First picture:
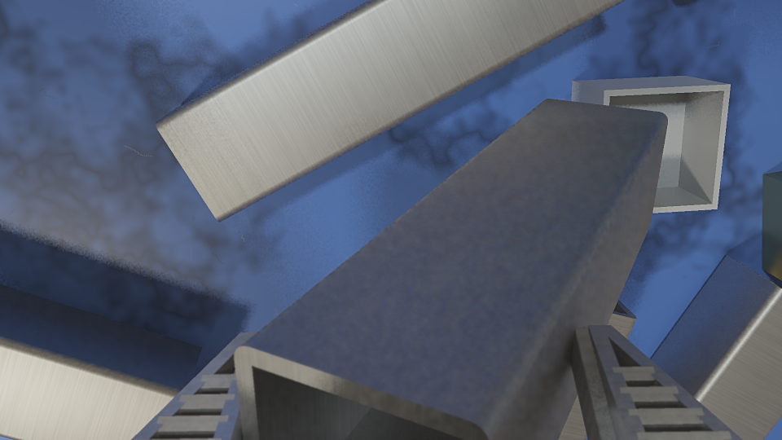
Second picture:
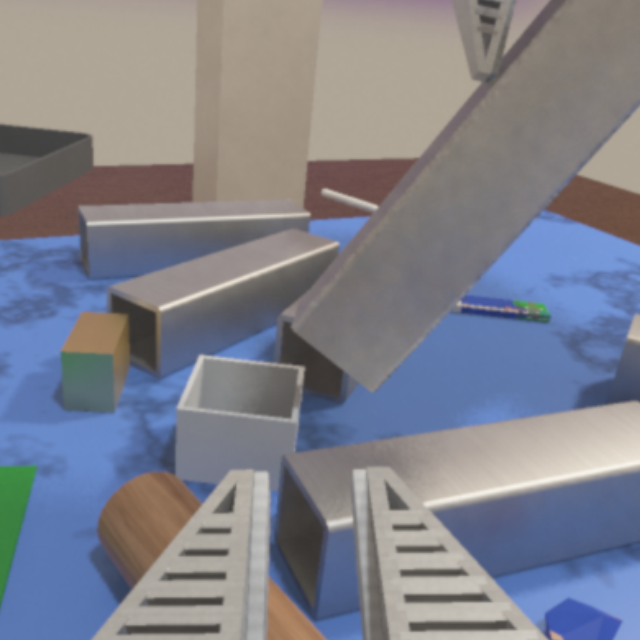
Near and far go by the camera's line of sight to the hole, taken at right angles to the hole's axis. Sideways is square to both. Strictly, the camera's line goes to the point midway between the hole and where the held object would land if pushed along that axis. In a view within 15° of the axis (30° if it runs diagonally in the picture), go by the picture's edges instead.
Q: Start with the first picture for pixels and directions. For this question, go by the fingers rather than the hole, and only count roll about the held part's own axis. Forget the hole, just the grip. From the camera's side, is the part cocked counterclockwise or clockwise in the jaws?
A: clockwise
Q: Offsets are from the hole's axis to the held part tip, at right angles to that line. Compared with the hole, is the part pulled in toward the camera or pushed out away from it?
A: Pulled in
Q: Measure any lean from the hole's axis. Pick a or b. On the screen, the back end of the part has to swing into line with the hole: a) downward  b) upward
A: b
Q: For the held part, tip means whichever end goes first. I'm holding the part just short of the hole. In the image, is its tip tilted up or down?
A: Up
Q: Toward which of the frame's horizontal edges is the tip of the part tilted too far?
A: Toward the top edge
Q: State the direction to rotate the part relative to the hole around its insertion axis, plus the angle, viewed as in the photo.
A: counterclockwise, 4°
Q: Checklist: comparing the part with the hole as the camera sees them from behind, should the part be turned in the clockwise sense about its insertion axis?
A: No
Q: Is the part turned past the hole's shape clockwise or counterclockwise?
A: clockwise
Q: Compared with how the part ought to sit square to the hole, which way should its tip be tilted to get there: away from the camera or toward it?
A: Toward it
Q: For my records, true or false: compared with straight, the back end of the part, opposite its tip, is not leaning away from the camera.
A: True
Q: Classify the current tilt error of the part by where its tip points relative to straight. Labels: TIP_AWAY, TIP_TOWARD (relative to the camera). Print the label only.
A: TIP_AWAY
